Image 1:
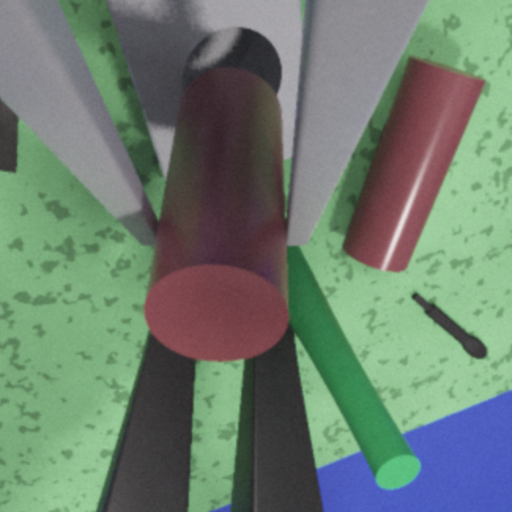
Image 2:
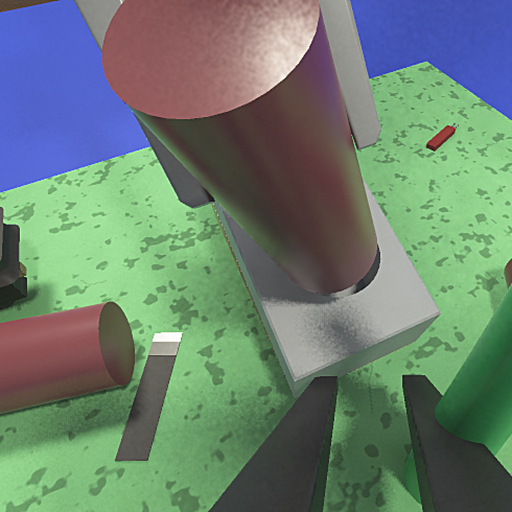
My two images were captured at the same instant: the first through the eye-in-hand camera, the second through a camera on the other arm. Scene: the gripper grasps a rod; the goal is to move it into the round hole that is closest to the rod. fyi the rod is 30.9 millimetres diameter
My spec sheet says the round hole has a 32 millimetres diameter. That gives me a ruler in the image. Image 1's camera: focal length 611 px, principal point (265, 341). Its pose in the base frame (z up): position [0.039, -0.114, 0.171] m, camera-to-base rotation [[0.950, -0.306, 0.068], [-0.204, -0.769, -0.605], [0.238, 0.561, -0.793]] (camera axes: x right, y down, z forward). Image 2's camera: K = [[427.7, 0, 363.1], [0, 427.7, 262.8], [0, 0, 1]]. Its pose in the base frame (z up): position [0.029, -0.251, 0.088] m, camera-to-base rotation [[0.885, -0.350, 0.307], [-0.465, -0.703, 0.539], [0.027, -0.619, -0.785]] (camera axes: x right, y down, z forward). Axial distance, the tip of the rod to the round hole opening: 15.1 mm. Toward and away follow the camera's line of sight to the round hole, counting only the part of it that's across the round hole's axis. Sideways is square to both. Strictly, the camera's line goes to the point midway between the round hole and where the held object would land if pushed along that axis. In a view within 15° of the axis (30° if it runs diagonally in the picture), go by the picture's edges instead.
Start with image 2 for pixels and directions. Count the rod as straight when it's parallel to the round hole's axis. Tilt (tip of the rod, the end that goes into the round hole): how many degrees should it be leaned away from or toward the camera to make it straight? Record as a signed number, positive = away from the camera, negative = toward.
-8°
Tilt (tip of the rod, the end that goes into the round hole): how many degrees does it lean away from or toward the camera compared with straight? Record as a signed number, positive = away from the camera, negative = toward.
8°
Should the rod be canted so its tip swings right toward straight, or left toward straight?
Left
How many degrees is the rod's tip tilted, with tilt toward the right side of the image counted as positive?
15°
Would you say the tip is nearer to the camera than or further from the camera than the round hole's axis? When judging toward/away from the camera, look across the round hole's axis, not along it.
nearer
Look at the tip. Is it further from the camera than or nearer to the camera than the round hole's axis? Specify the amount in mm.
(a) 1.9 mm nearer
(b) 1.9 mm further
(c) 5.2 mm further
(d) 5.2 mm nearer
d
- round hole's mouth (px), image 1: (232, 80)
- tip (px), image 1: (230, 118)
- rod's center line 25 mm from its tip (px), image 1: (227, 167)
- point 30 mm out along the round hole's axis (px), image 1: (259, 130)
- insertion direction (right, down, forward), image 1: [-0.28, -0.73, 0.62]
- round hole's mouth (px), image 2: (335, 254)
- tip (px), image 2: (327, 245)
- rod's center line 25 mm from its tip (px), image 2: (307, 208)
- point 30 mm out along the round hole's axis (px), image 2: (343, 207)
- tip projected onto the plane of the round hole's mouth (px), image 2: (325, 266)
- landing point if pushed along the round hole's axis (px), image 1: (218, 94)
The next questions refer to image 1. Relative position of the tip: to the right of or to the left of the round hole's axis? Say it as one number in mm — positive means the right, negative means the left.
-5.8
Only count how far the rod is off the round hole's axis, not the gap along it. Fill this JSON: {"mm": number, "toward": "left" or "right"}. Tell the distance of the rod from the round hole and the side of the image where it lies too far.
{"mm": 5.8, "toward": "left"}
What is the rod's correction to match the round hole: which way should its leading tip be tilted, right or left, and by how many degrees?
Left, 15 degrees
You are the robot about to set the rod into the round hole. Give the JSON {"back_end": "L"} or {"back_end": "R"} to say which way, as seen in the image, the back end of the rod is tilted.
{"back_end": "L"}
